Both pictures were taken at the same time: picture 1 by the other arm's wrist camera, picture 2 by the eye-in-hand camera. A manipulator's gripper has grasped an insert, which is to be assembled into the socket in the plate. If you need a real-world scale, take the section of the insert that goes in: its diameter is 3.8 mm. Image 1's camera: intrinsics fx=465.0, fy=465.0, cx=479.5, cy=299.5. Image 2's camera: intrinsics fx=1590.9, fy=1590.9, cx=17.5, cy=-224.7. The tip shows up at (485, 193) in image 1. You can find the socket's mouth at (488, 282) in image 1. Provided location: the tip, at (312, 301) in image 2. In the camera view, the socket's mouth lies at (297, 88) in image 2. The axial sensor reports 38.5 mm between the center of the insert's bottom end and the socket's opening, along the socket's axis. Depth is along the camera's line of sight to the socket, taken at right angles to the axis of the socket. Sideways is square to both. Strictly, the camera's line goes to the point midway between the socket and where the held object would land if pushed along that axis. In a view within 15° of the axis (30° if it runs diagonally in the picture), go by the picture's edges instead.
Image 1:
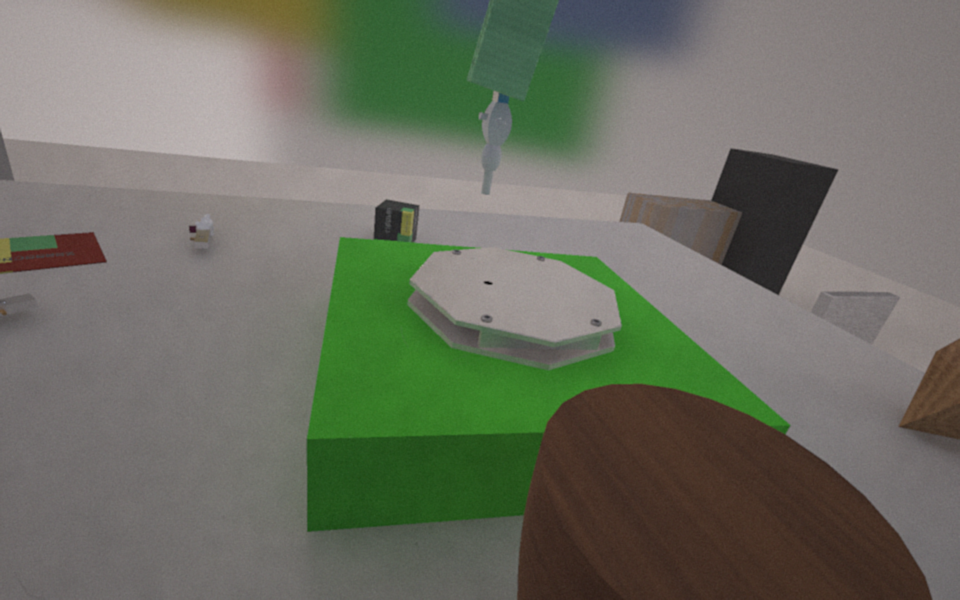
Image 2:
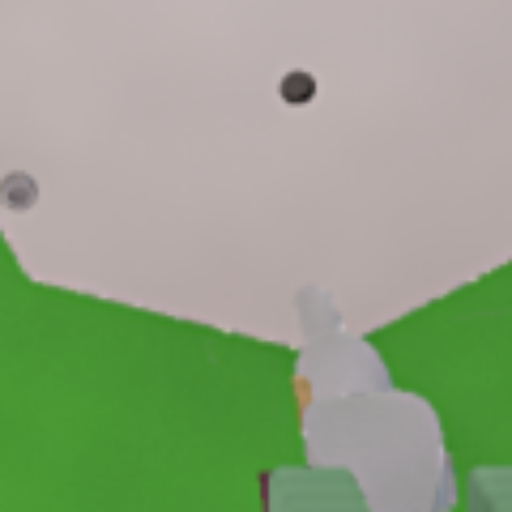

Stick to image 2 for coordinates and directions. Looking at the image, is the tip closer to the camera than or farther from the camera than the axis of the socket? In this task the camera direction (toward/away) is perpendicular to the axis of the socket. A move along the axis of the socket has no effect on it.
Farther
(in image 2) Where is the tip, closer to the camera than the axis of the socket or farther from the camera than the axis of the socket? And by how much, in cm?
Farther, 0.45 cm
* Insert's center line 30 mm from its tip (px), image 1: (497, 118)
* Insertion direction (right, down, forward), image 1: [-0.15, 0.89, 0.43]
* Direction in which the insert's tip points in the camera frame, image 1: [-0.15, 0.89, 0.43]
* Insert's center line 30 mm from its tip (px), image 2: (381, 491)
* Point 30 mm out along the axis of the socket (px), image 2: (348, 195)
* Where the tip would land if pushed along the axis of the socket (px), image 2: (254, 143)
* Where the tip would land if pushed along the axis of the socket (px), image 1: (472, 276)
